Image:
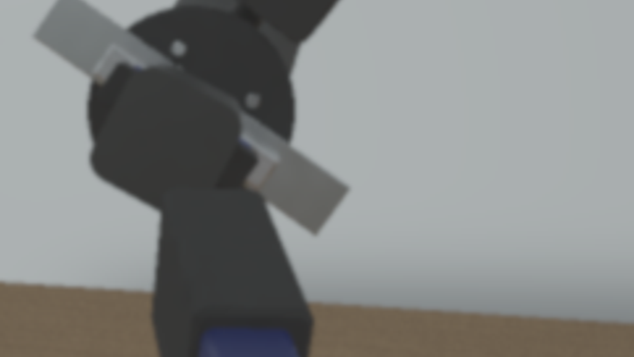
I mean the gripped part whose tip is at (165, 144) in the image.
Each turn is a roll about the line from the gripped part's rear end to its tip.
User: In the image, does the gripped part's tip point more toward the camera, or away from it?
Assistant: toward
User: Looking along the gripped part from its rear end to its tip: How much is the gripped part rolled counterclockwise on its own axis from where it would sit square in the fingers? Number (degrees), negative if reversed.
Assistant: -7
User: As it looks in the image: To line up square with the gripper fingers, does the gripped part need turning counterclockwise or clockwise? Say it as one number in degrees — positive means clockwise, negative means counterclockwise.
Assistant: +7
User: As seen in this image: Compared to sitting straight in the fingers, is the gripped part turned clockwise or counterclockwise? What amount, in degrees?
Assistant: counterclockwise, 7°
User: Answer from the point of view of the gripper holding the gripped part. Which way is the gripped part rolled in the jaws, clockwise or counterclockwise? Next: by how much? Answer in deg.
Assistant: clockwise, 7°
